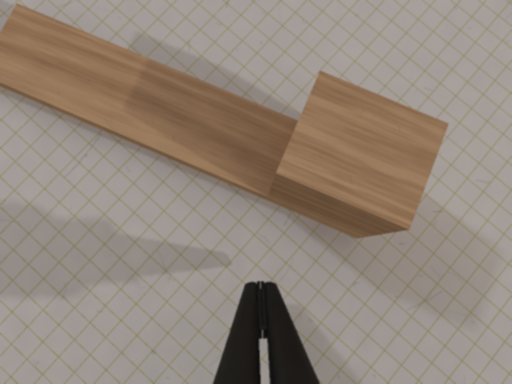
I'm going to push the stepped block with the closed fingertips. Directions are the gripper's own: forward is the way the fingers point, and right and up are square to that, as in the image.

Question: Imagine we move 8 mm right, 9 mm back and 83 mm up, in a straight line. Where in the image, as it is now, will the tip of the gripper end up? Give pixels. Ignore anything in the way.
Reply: [299, 31]

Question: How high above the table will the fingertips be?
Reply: 65 mm

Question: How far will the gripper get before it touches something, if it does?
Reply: About 37 mm
